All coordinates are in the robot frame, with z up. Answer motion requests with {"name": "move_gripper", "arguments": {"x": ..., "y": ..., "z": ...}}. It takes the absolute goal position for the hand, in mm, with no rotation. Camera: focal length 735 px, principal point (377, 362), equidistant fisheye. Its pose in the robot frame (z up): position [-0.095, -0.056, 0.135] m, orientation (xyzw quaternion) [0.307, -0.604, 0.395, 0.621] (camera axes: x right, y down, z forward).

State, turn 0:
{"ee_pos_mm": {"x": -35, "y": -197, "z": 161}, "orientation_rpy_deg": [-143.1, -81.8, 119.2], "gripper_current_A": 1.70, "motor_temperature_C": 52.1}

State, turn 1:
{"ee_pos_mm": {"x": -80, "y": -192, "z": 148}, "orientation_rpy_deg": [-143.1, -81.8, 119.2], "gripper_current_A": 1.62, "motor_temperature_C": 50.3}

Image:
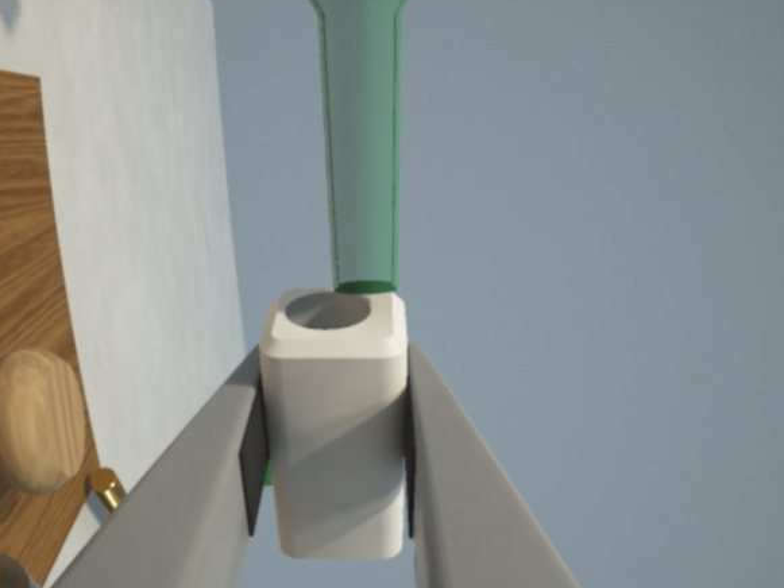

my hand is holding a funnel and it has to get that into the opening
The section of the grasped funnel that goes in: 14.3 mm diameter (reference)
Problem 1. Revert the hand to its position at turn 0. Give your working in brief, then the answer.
Now at {"x": -80, "y": -192, "z": 148}
Move by {"x": 45, "y": -5, "z": 13}
x: -80 + 45 = -35
y: -192 - 5 = -197
z: 148 + 13 = 161
=> {"name": "move_gripper", "arguments": {"x": -35, "y": -197, "z": 161}}
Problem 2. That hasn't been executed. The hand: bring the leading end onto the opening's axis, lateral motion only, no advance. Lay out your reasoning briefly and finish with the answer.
Now at {"x": -80, "y": -192, "z": 148}
Move by {"x": 0, "y": 0, "z": -7}
x: -80 + 0 = -80
y: -192 + 0 = -192
z: 148 - 7 = 141
=> {"name": "move_gripper", "arguments": {"x": -80, "y": -192, "z": 141}}
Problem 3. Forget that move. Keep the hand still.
{"name": "move_gripper", "arguments": {"x": -80, "y": -192, "z": 148}}
